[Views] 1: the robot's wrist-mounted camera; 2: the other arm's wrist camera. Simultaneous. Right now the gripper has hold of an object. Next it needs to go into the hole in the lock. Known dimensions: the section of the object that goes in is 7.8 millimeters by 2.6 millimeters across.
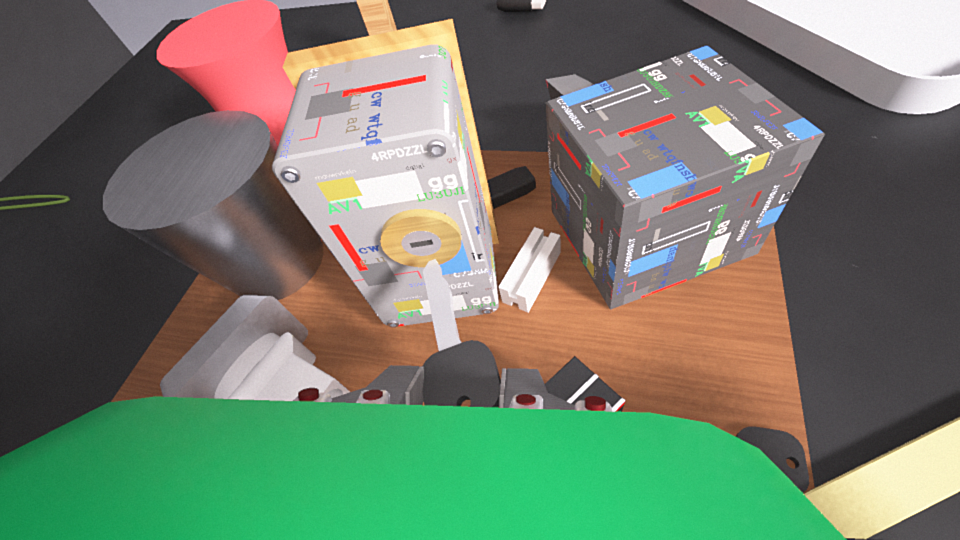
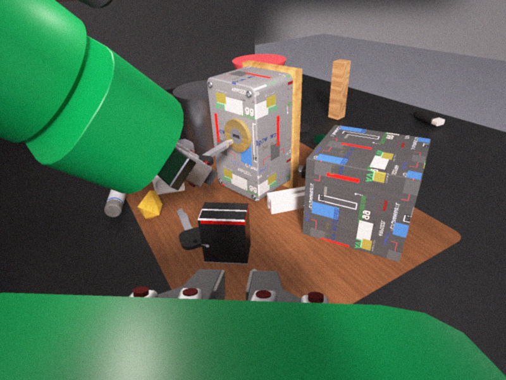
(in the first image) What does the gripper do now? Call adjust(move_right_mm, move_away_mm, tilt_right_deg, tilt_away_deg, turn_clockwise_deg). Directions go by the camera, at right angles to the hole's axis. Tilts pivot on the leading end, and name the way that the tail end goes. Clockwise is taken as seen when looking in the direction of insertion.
adjust(-4.1, 1.3, -9, 3, 7)

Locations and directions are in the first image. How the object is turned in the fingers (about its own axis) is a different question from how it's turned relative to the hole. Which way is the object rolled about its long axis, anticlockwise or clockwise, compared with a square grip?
anticlockwise

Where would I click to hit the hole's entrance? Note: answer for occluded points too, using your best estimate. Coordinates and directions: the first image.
(421, 243)

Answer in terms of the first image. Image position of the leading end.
(433, 262)

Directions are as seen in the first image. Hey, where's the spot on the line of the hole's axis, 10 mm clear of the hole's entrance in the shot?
(421, 266)

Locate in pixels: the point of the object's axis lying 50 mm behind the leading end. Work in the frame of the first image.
(464, 401)

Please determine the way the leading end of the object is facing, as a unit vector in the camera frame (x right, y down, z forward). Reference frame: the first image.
[-0.24, -0.76, 0.60]

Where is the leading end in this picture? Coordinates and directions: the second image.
(231, 141)

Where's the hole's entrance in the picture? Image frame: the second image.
(236, 136)

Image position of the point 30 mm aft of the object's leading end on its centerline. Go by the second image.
(208, 155)

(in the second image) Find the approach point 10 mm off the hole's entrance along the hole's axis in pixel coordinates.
(227, 140)

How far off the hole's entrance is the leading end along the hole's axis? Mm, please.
9 mm

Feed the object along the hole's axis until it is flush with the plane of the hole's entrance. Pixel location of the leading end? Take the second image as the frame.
(239, 137)

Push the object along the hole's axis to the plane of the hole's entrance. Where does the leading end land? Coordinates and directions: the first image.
(433, 241)
